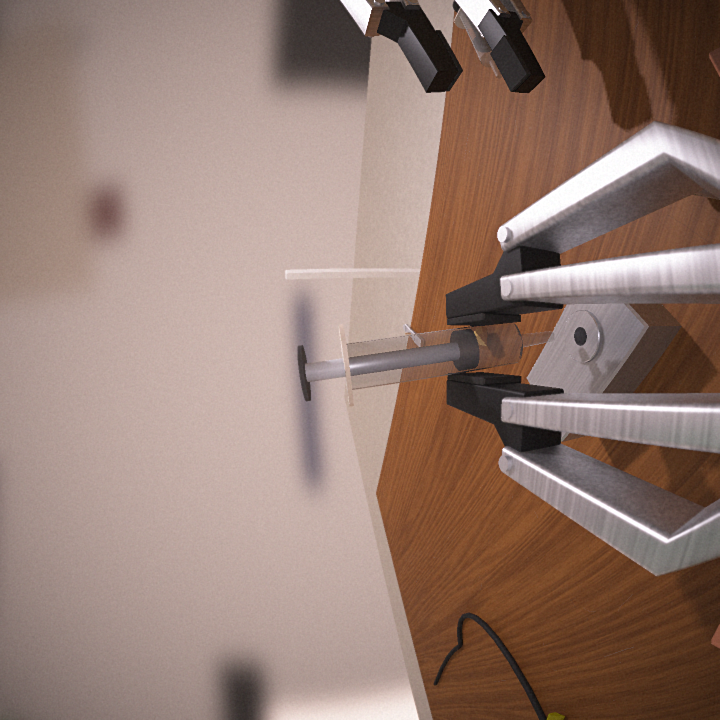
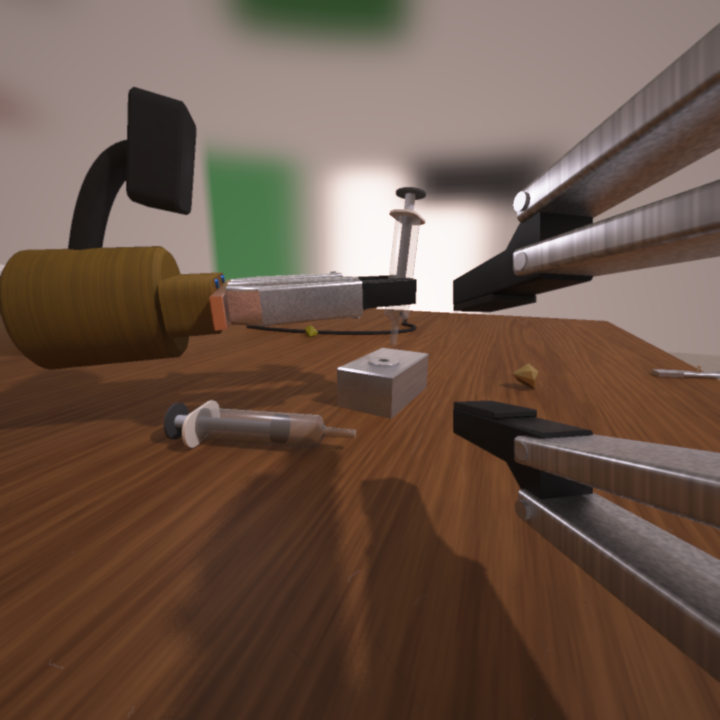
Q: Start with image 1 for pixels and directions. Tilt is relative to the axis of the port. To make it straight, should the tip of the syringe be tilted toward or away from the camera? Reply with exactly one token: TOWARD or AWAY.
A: AWAY
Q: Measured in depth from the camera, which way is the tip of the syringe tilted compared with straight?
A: Toward the camera
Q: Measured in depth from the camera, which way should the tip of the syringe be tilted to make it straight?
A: Away from the camera
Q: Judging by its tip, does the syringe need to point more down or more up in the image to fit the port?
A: down
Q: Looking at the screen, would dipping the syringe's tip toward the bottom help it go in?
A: Yes
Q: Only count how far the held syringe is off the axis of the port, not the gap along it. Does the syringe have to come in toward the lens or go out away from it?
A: in
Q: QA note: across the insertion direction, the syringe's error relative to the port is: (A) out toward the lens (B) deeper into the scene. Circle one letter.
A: B
